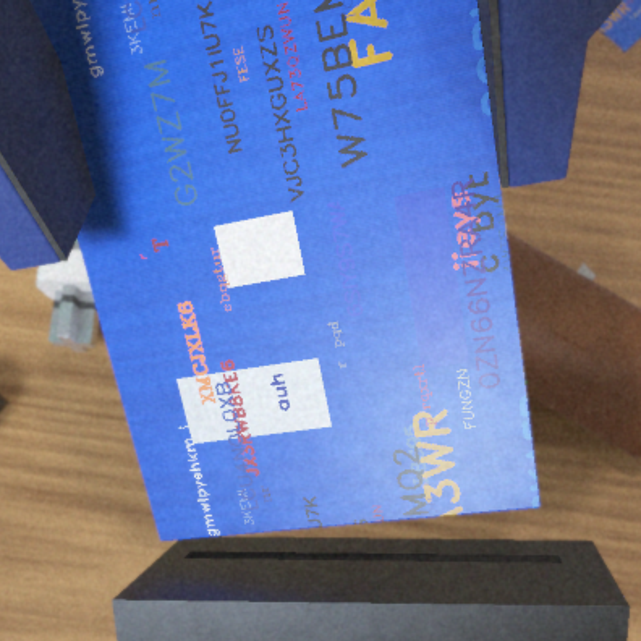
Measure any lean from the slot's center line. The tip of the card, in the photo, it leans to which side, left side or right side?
right

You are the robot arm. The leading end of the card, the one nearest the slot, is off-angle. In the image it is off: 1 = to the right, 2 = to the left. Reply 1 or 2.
1

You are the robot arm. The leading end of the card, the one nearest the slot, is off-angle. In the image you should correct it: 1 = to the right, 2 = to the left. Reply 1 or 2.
2

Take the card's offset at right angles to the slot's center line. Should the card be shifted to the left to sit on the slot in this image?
No

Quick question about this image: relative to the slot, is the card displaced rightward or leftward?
It's displaced leftward.

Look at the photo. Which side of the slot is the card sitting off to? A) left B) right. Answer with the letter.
A

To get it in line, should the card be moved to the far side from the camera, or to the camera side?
To the far side from the camera, 9.3 mm.

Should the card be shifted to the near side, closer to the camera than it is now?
No

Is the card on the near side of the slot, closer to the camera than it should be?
Yes
